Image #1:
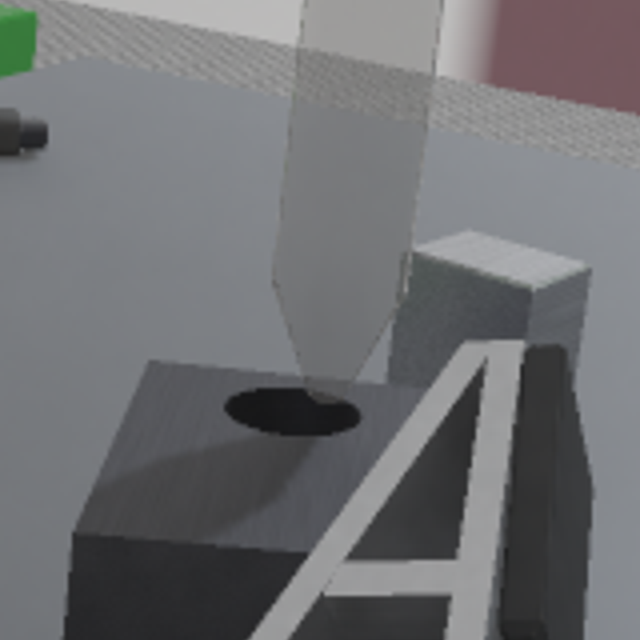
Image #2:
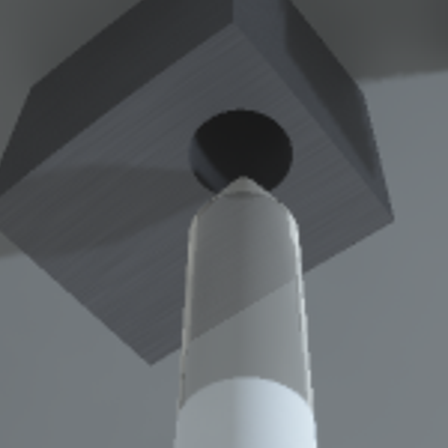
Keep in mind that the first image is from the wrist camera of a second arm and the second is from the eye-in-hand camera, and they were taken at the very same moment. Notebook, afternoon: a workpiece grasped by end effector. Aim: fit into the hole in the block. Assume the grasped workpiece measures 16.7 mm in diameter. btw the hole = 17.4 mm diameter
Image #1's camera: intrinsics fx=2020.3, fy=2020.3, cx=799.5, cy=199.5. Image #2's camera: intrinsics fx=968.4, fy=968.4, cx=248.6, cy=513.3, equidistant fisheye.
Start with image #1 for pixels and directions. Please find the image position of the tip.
(326, 397)

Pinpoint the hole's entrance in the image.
(293, 411)

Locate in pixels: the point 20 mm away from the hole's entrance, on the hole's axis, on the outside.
(310, 263)

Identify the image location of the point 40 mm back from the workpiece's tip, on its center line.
(363, 93)

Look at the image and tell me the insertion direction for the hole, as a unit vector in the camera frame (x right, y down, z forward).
[-0.17, 0.96, 0.23]

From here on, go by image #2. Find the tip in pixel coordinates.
(243, 188)

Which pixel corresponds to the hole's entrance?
(240, 155)

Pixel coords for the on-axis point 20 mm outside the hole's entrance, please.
(240, 218)

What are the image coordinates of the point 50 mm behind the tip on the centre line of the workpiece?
(245, 389)

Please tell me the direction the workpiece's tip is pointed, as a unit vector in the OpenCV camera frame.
[-0.01, -0.76, 0.65]

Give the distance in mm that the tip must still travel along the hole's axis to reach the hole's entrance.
3.2 mm

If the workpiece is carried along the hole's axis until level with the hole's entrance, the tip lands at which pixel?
(243, 178)

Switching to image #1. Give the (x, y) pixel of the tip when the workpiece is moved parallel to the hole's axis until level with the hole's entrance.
(323, 421)

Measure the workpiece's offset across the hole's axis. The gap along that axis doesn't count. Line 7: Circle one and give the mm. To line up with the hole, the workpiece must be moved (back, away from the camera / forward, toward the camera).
Back, away from the camera, 2.5 mm

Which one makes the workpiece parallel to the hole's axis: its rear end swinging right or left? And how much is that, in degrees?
0°

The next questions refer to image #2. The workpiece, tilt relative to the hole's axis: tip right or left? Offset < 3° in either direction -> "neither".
neither
